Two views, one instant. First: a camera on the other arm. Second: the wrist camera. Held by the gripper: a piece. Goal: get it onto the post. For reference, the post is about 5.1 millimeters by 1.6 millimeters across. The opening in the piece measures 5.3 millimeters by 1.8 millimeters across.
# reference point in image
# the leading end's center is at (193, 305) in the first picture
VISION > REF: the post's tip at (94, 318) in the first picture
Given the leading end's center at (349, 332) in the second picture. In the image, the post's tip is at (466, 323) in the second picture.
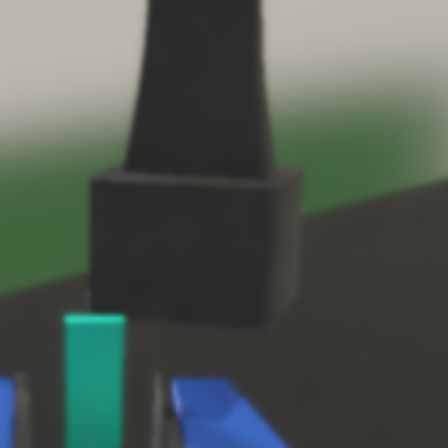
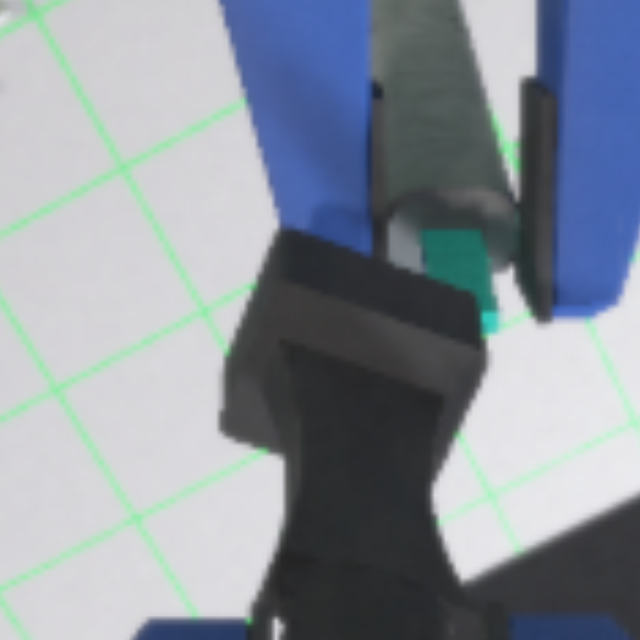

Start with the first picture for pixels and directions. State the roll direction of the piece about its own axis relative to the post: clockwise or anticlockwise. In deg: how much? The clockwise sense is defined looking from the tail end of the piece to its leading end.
Clockwise, 21°
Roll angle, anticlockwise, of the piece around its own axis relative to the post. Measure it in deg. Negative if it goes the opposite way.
-21
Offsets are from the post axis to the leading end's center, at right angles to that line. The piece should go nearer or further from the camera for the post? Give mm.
Nearer, 0.8 mm.
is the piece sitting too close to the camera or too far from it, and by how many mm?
too far from the camera, 0.8 mm
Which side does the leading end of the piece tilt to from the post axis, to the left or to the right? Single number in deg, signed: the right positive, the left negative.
0
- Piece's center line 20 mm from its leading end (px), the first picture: (202, 70)
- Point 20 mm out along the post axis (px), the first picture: (96, 85)
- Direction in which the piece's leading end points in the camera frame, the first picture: [0.01, 0.95, 0.32]
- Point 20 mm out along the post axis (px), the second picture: (487, 434)
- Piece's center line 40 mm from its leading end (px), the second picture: (365, 589)
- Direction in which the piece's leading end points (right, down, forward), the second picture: [0.03, -0.48, 0.87]
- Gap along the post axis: 0.0012 m
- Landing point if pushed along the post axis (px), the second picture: (349, 326)
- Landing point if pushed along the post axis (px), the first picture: (193, 318)
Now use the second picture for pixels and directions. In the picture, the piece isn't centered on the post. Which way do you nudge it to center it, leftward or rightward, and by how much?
Rightward, 8.6 mm
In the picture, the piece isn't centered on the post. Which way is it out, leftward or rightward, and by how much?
Leftward, 8.6 mm
